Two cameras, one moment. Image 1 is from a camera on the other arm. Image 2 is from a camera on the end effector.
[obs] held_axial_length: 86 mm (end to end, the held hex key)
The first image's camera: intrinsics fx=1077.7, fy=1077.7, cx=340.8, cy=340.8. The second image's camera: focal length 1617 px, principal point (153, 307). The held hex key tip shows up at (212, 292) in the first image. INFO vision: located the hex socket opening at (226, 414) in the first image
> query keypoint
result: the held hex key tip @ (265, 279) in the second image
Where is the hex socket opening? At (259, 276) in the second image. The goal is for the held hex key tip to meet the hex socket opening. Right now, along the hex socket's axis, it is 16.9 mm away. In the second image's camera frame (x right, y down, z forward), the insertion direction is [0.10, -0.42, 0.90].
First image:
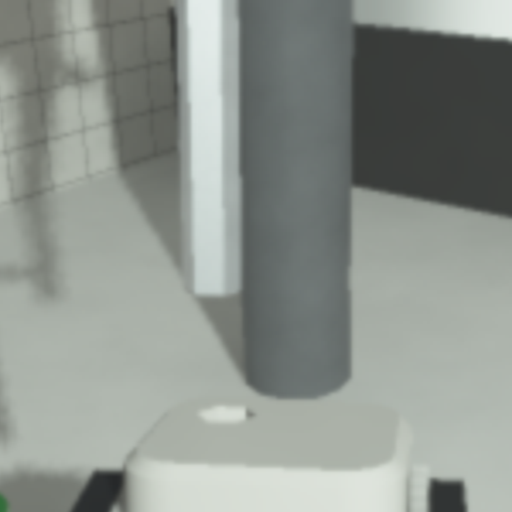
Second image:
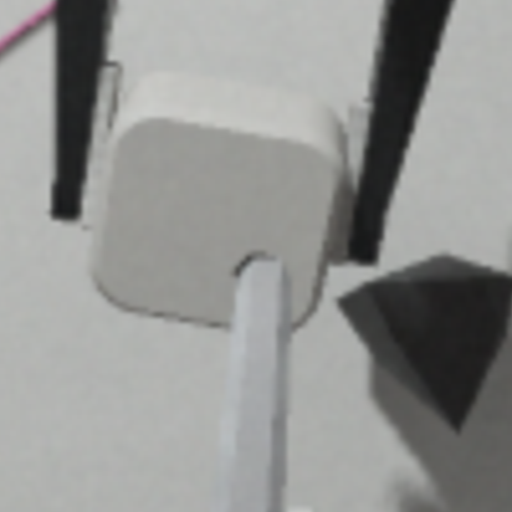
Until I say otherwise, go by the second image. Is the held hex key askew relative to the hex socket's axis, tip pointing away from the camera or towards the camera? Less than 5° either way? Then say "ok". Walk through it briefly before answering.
If it were straight, the held hex key would be seen about 24° from end-on
It's seen about 21° from end-on
Its rear end leans 24 - 21 = 3° towards the camera, so its tip points away from the camera
Answer: ok
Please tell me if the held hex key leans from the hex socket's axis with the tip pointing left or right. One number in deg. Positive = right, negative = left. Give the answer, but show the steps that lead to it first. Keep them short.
Tip at (265, 279)
50 mm back along its center line: (250, 469)
If it were straight, that would be at (247, 490)
The difference has a component of 1.6 px right
At about 10.43 px/mm, that's 1.6 / 10.43 = 0.2 mm
Its rear end leans asin(0.2 / 50) = 0° that way
Answer: 0
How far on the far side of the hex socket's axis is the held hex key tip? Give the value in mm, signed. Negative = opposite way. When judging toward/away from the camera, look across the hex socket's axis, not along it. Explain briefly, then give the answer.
The second image: tip at (265, 279), hex socket at (259, 276)
The first image: tip at (212, 292), hex socket at (226, 414)
Let g be the gap along the axis, d the offset away from the second image's camera, and s the offset to the right in the second image
s ≈ 0.9 mm
In the second image it looks 0.3 mm out along the axis: 0.41 g + 0.91 d = 0.3
In the first image it looks 14.3 mm out along the axis: 0.96 g + 0.28 d + 0.03 s = 14.3
Solving: g = 17.0 mm, d = -7.3 mm
Answer: -7.3
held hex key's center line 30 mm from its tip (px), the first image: (207, 25)
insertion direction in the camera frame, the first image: [-0.02, 0.98, 0.21]
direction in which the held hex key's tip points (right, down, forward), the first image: [-0.01, 0.97, 0.26]
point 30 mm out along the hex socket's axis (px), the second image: (249, 378)
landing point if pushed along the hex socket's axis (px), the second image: (270, 227)
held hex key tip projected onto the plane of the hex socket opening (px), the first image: (213, 430)
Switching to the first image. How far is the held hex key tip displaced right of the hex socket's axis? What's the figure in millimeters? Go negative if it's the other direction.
-1.6
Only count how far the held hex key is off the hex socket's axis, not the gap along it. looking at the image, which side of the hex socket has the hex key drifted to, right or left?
left
